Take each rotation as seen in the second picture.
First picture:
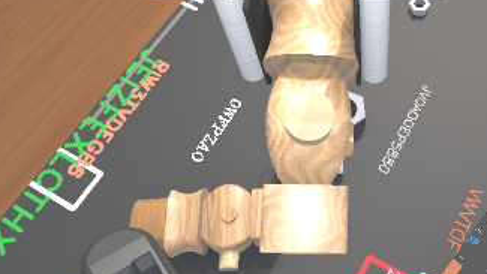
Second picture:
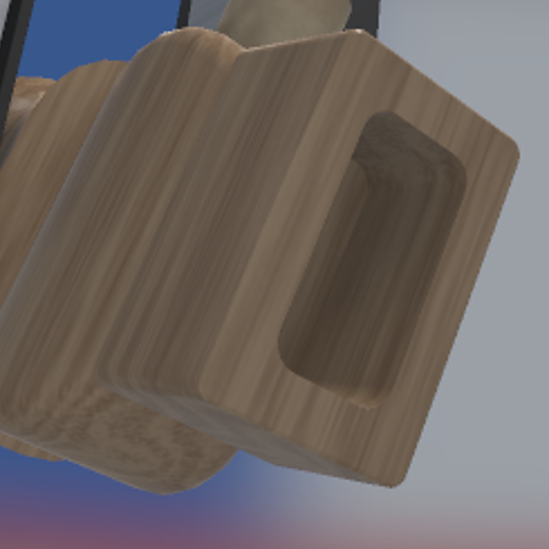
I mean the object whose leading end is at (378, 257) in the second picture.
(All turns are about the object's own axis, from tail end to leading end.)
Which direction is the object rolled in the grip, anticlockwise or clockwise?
Clockwise

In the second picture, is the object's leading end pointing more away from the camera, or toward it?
Toward
